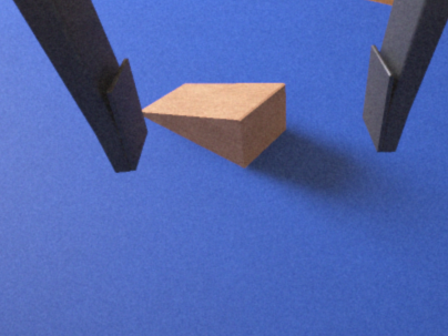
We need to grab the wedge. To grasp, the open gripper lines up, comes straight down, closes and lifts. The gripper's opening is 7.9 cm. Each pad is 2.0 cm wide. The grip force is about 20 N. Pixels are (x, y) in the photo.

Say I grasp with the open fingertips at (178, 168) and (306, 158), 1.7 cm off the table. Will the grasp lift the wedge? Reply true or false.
false
